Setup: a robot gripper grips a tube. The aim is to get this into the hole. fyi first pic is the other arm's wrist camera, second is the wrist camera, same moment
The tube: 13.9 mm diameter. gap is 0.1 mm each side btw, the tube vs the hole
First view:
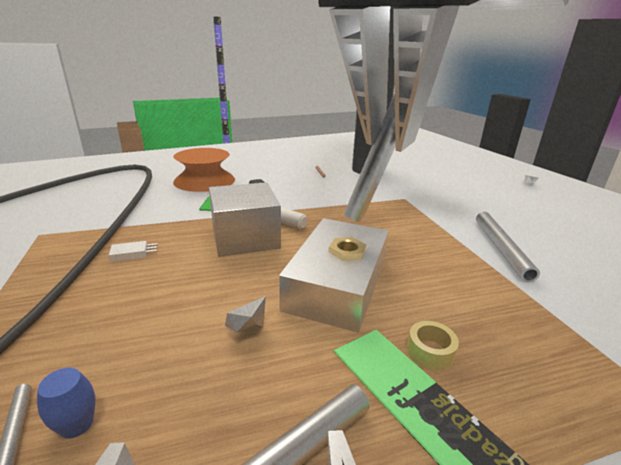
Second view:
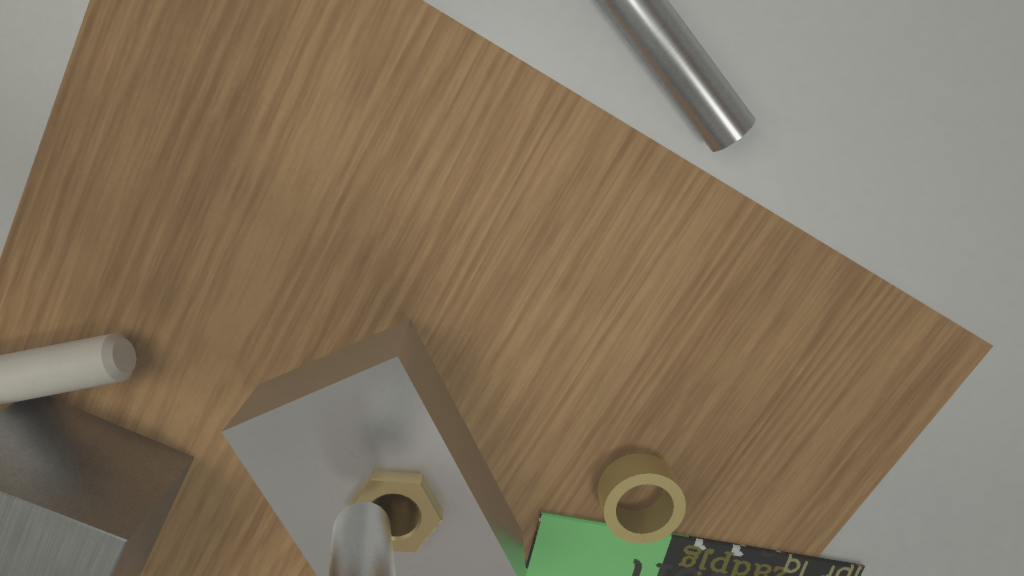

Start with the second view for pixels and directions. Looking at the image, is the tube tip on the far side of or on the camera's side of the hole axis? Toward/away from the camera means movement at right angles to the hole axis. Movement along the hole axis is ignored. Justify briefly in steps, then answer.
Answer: The second view: tip at (361, 529), hole at (393, 517)
The first view: tip at (353, 216), hole at (347, 245)
Let g be the gap along the axis, d the offset away from the second view's camera, and s the offset to the right in the second view
s ≈ -7.4 mm
In the second view it looks 4.0 mm out along the axis: 0.62 g + 0.79 d + 0.02 s = 4.0
In the first view it looks 20.5 mm out along the axis: 0.87 g - 0.31 d - 0.39 s = 20.5
Solving: g = 17.3 mm, d = -8.3 mm
Answer: camera's side
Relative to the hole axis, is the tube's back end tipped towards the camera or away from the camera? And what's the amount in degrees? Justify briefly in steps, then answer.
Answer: If it were straight, the tube would be seen about 39° from end-on
It's seen about 24° from end-on
Its back end leans 39 - 24 = 15° towards the camera, so its tip points away from the camera
Answer: towards, 15 degrees
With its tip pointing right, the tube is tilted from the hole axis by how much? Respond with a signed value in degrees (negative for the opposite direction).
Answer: -8
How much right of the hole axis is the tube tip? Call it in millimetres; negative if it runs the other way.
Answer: -7.4
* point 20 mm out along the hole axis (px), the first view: (350, 219)
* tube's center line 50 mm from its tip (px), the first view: (382, 149)
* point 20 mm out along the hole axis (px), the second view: (382, 569)
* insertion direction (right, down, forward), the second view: [-0.04, -0.30, 0.95]
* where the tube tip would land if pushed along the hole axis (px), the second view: (373, 487)
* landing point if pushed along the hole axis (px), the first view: (351, 238)
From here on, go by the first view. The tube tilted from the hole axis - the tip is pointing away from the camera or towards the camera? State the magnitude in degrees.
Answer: towards, 4 degrees
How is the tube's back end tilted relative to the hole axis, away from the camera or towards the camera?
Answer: away
